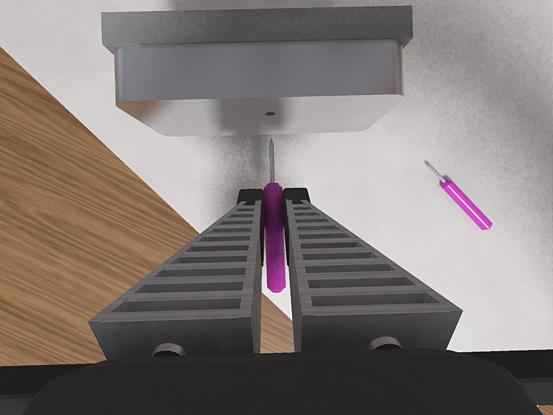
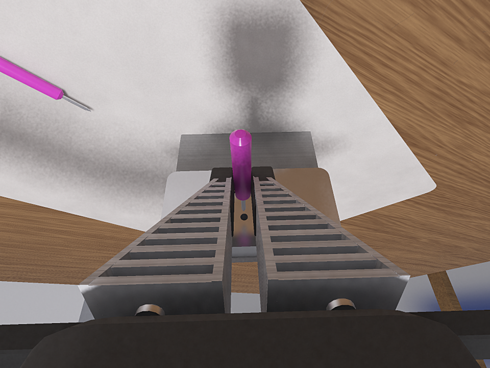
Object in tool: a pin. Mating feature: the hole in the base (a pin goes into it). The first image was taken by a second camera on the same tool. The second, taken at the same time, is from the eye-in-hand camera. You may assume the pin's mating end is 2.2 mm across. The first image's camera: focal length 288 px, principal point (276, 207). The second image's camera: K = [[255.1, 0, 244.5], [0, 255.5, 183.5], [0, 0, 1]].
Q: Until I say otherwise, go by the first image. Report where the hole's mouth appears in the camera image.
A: (270, 113)
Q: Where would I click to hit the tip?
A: (271, 138)
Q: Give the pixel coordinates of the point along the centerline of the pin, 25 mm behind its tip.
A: (273, 202)
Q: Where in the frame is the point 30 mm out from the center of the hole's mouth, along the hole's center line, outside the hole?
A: (272, 190)
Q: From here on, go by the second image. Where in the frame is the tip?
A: (243, 211)
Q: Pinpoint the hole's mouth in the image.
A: (244, 216)
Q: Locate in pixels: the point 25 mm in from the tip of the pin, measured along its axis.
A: (242, 187)
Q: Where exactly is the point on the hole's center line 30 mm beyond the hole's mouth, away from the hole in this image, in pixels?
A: (243, 190)
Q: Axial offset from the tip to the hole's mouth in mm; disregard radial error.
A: 9.8 mm
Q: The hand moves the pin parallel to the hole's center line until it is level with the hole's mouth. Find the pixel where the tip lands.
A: (243, 218)
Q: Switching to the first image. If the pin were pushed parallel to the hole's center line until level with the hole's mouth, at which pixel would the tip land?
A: (270, 113)
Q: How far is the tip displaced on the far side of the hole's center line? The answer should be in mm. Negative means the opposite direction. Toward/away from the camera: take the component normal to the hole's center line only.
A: -1.0
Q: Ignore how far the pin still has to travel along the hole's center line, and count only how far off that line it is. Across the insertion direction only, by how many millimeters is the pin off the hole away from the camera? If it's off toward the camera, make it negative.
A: -1.0 mm
